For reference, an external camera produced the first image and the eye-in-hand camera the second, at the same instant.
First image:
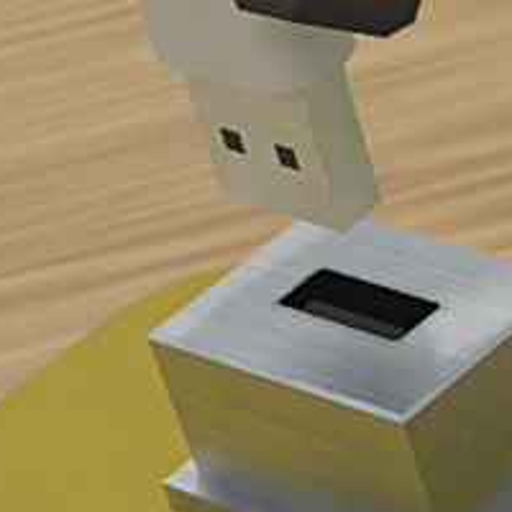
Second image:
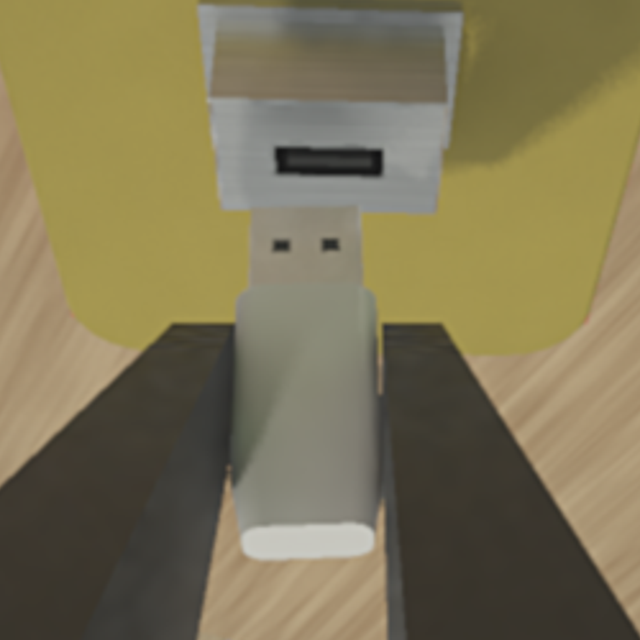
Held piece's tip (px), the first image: (302, 200)
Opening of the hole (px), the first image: (358, 304)
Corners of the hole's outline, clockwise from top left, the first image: (274, 303), (321, 267), (444, 305), (397, 343)
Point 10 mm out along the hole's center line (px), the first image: (320, 188)
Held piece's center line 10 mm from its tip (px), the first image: (265, 80)
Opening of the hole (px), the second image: (329, 161)
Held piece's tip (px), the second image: (306, 217)
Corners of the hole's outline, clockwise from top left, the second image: (273, 145), (384, 147), (383, 177), (275, 175)
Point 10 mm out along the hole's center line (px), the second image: (327, 229)
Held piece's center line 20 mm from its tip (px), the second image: (307, 369)
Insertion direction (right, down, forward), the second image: [-0.03, -0.81, 0.58]
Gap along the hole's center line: 8 mm
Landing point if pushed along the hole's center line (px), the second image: (308, 161)
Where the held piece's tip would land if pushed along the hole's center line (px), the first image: (335, 297)

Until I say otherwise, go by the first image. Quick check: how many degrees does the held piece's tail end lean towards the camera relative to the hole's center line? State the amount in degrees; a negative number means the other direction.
1

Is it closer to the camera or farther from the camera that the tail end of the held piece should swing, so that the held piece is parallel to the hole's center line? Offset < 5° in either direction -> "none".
none

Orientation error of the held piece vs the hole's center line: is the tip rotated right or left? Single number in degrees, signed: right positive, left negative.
-1

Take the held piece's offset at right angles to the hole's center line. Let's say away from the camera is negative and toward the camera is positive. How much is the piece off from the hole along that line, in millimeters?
-2 mm

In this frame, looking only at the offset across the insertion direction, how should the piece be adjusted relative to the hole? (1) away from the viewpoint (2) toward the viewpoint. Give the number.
2

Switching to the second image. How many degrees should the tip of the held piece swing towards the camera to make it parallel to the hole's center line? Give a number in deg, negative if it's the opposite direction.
0

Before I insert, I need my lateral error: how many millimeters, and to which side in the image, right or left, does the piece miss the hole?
2 mm, left
